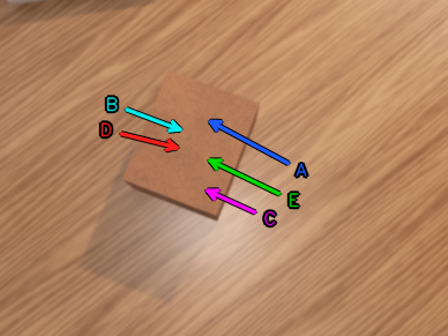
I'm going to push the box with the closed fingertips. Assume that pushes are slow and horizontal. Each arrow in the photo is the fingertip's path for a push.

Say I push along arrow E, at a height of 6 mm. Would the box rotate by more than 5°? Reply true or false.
false

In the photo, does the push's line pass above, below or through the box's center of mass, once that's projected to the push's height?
Through it

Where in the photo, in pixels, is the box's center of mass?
(193, 148)

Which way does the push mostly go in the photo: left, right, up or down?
left
